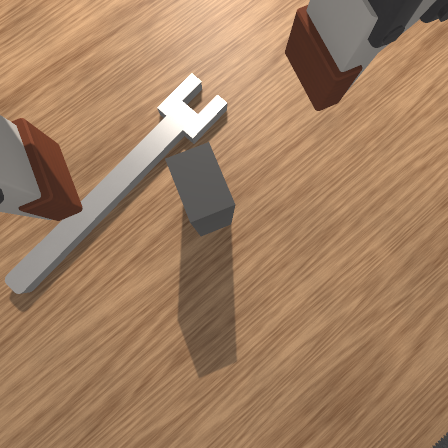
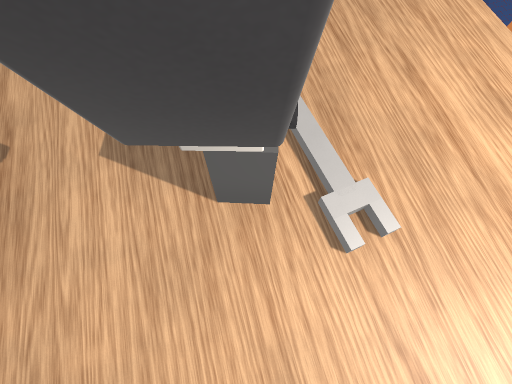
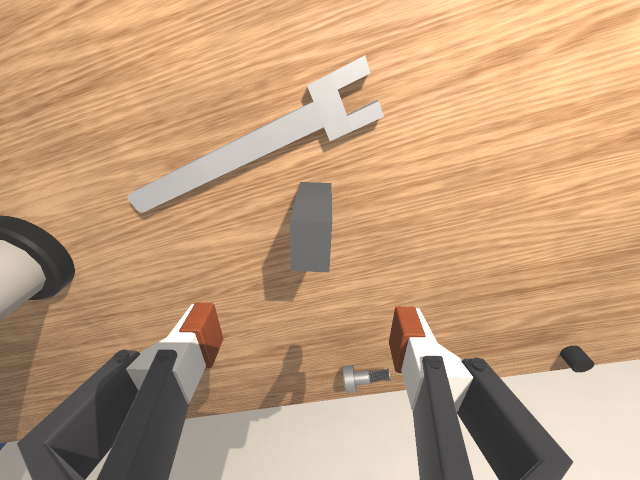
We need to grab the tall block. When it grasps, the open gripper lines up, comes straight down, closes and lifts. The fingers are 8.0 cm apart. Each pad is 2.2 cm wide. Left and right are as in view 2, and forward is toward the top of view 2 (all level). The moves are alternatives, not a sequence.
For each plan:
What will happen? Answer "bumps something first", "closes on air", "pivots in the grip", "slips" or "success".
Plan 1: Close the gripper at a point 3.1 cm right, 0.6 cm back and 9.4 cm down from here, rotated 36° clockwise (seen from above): slips
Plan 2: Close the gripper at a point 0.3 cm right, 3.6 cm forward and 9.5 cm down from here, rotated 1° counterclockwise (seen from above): bumps something first
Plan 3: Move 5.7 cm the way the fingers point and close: closes on air
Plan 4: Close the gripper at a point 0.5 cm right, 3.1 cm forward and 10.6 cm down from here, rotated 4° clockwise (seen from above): bumps something first
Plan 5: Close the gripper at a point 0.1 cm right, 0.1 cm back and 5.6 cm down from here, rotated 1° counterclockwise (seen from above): closes on air
